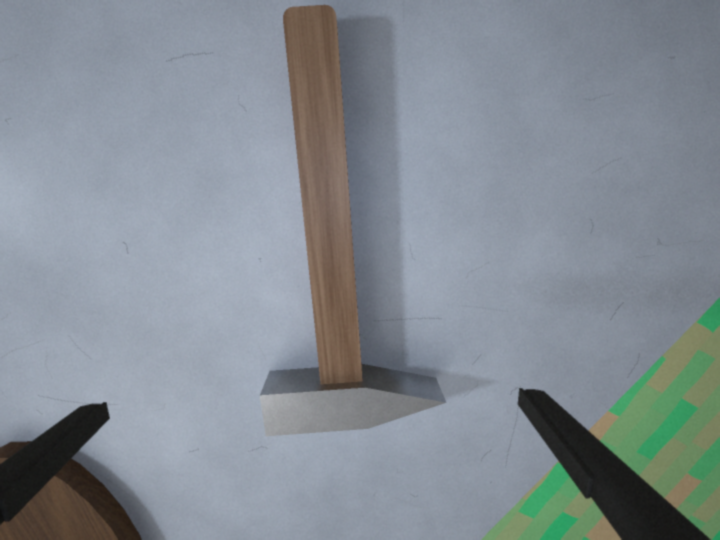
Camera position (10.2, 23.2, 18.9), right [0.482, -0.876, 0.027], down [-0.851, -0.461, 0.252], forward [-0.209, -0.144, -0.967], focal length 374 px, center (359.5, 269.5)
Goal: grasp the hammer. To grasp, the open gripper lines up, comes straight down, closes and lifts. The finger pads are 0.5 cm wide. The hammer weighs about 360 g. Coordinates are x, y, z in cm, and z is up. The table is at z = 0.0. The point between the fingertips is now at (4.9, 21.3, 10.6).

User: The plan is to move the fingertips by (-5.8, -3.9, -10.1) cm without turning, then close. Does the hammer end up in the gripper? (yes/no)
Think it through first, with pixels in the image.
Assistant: Open fingertips: (254, 408) and (437, 402)
Their height above the table: 0.6 cm
Way in: clear.
The fingers overlap it by 1.8 cm from their tips.
They meet a corner or a slope.
That's too steep for friction to hold.
Answer: no
